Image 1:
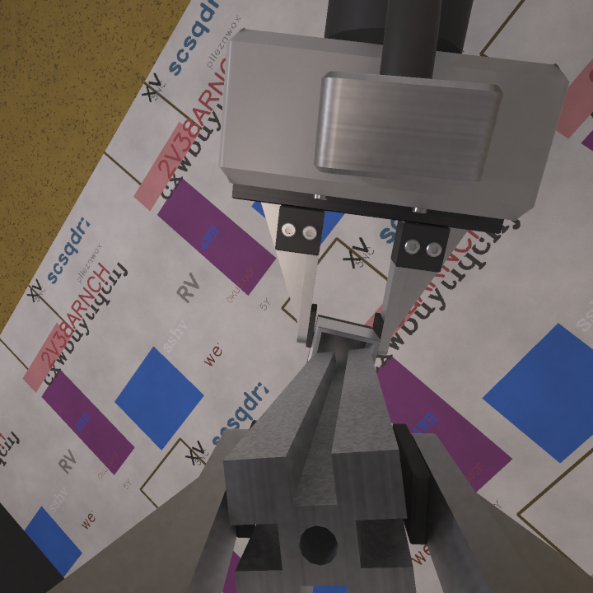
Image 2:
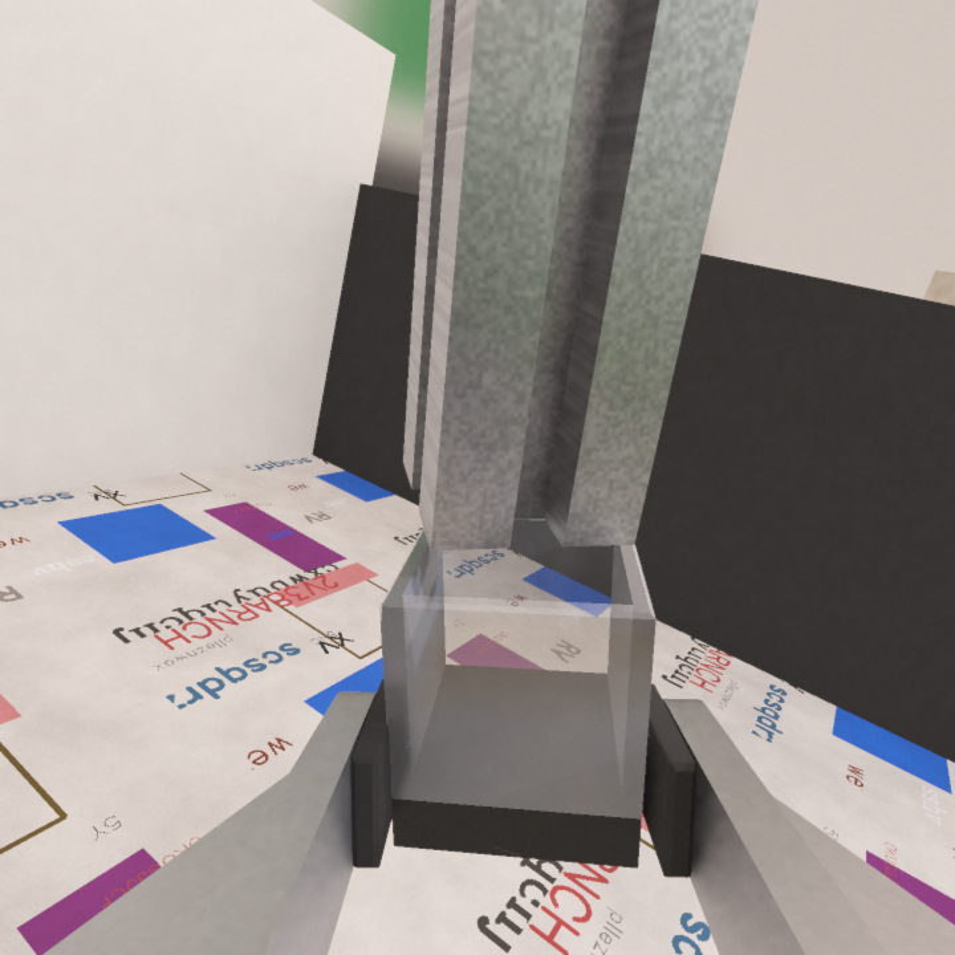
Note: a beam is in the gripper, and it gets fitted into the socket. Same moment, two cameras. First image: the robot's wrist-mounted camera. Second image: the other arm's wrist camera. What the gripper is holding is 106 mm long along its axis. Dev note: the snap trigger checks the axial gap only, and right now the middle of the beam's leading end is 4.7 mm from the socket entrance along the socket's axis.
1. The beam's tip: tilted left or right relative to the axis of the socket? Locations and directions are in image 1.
right
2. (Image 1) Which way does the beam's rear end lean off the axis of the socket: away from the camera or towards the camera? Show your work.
Tip at [345, 377]
50 mm back along its center line: [339, 413]
If it were straight, that would be at [359, 443]
The difference has a component of 31.5 px towards the camera
At about 3.89 px/mm, that's 31.5 / 3.89 = 8.1 mm
Its rear end leans asin(8.1 / 50) = 9° that way, so its tip points away from the camera
Answer: towards
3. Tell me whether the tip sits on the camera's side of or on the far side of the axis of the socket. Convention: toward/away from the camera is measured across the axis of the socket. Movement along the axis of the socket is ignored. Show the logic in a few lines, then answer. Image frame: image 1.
Image 1: tip at [345, 377], socket at [342, 363]
Image 2: tip at [508, 499], socket at [522, 554]
Let g be the gap along the axis, d the offset away from image 1's camera, and s the offset to the right in image 1
s ≈ 0.0 mm
In image 1 it looks 5.2 mm out along the axis: 0.29 g + 0.96 d = 5.2
In image 2 it looks 5.8 mm out along the axis: 0.92 g + 0.36 d - 0.15 s = 5.8
Solving: g = 4.7 mm, d = 4.0 mm
Answer: far side
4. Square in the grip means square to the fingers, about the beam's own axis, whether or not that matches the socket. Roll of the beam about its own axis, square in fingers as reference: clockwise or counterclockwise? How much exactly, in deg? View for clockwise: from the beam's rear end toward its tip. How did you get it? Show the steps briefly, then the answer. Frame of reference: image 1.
Across its tip, its midline runs from [318, 380] to [372, 375]
Square in the fingers, that would run from [317, 376] to [372, 378]
So it's rolled about 7° counterclockwise
Answer: counterclockwise, 7°
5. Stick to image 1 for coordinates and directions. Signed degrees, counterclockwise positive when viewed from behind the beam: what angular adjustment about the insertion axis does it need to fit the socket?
-20
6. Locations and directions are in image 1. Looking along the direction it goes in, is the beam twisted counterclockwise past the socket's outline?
Yes.
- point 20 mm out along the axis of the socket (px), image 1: [345, 381]
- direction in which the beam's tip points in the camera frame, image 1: [0.15, 0.02, 0.99]
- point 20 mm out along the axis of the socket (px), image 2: [523, 358]
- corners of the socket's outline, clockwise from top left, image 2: [441, 517], [614, 522], [633, 605], [402, 594]
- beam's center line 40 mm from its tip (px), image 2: [566, 62]
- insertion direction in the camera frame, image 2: [0.01, 0.96, 0.28]
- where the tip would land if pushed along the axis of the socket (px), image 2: [508, 540]
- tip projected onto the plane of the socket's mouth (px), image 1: [344, 373]
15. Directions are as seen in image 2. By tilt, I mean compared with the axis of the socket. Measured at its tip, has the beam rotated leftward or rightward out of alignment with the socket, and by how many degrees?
Leftward, 7°
